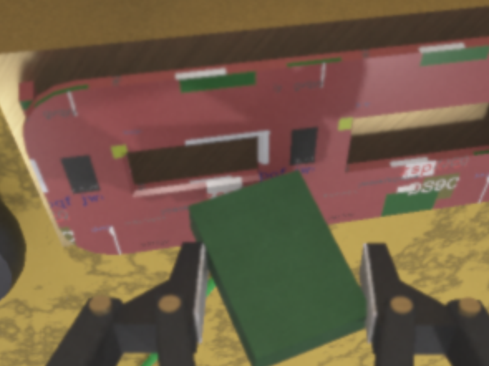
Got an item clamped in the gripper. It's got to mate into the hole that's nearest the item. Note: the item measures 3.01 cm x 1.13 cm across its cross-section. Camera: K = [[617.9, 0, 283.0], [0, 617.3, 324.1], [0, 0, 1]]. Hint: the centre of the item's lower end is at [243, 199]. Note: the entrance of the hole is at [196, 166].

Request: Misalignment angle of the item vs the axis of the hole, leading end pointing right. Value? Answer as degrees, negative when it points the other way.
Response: -11
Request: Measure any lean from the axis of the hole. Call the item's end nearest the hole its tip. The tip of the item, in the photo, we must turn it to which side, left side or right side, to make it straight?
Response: right
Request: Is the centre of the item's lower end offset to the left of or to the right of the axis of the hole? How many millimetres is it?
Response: 10.1 mm right
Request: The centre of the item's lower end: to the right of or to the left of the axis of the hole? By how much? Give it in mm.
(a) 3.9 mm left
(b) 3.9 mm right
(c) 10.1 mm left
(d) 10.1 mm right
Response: d
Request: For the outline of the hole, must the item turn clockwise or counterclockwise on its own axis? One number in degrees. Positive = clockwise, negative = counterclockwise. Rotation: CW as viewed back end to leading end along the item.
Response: 0
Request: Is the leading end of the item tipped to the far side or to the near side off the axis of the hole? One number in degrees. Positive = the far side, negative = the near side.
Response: -12
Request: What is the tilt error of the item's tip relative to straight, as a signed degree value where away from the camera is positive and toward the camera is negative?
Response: -12°
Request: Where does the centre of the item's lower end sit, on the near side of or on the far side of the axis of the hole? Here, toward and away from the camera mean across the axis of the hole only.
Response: far side
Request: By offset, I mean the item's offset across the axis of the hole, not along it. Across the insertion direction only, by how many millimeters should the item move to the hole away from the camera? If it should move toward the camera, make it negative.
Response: -10.1 mm
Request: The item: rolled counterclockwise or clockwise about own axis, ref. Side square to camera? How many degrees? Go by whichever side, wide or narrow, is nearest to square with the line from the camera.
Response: 15 degrees clockwise
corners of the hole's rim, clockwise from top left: [125, 155], [259, 138], [259, 177], [135, 193]
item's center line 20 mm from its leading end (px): [275, 264]
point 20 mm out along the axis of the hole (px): [208, 229]
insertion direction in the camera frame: [-0.21, -0.85, 0.49]
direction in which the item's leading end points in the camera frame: [-0.41, -0.87, 0.29]
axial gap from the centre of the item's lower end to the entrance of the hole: 4.4 mm
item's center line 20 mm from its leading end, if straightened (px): [258, 260]
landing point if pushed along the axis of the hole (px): [241, 186]
